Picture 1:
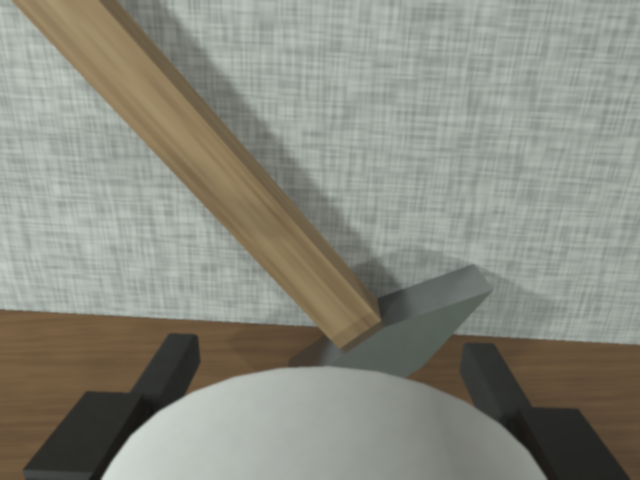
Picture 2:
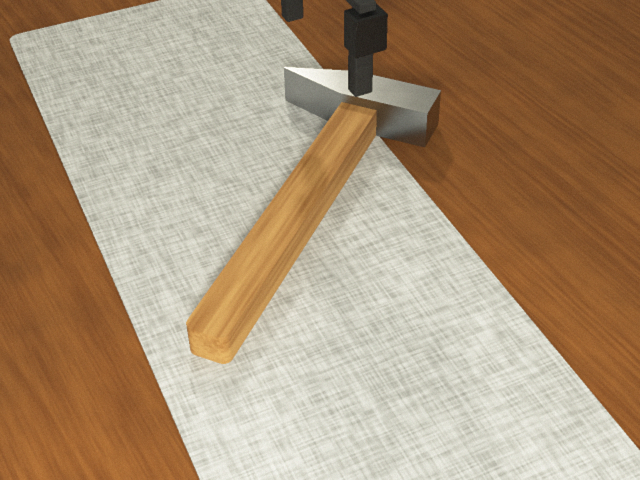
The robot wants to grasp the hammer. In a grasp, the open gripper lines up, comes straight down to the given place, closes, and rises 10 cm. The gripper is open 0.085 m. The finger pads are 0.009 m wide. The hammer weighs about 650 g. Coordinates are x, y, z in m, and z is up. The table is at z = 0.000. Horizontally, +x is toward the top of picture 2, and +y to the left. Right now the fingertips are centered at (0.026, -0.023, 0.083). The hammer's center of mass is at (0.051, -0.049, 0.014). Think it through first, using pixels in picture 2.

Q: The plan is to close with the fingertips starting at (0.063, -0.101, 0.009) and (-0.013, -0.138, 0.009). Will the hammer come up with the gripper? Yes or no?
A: Open fingertips: (436, 111) and (504, 180)
Their height above the table: 0.009 m
Way in: a finger hits the hammer at (431, 89).
Answer: No
